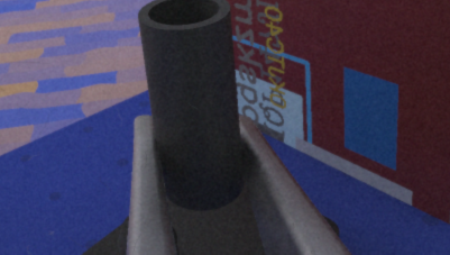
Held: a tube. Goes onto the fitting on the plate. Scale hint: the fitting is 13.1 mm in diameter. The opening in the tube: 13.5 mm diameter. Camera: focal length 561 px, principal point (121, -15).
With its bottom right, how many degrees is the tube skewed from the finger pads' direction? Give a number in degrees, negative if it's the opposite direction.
9
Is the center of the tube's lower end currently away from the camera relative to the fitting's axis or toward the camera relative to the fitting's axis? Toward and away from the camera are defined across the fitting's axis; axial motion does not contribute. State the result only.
Away
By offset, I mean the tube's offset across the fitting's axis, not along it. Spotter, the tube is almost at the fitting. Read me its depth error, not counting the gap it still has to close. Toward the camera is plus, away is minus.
-2.5 mm
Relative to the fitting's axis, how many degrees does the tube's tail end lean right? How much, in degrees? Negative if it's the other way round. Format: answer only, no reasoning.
0
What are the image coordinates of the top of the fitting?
(145, 226)
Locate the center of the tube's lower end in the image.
(202, 182)
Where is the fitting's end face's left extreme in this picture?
(121, 228)
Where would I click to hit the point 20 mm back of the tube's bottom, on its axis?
(193, 101)
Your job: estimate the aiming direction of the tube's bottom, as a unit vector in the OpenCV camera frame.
[0.14, 0.93, 0.33]
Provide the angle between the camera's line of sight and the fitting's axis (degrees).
47
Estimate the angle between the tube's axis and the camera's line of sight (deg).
50
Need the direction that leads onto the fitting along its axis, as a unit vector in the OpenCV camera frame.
[0.14, 0.93, 0.34]
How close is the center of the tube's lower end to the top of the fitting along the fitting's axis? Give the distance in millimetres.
7.6 mm
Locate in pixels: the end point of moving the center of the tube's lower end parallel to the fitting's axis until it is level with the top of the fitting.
(205, 210)
